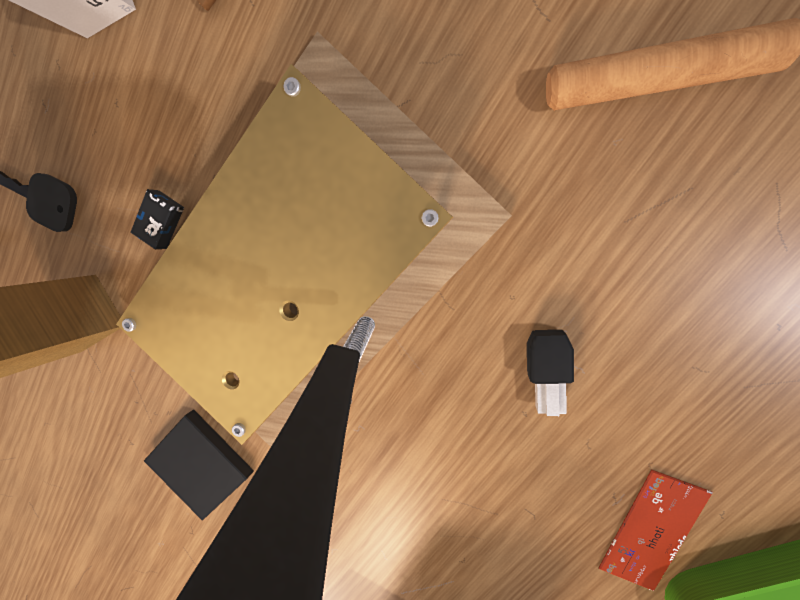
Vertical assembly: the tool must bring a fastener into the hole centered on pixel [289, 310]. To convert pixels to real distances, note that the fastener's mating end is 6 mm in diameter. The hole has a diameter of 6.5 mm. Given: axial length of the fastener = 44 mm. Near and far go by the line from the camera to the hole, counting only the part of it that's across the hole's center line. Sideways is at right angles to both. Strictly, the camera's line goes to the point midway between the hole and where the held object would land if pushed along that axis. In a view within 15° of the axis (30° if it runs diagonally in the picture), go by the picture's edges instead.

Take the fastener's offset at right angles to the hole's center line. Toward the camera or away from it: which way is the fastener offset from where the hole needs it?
Toward
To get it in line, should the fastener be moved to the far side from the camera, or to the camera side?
To the far side from the camera, 34.0 mm.
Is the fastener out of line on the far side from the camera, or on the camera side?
On the camera side, 34.0 mm.
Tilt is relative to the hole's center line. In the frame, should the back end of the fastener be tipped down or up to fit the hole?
up
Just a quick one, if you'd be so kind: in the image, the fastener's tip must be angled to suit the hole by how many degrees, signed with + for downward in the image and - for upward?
+10.0°
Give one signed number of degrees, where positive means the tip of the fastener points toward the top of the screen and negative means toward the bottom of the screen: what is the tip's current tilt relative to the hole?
10.0
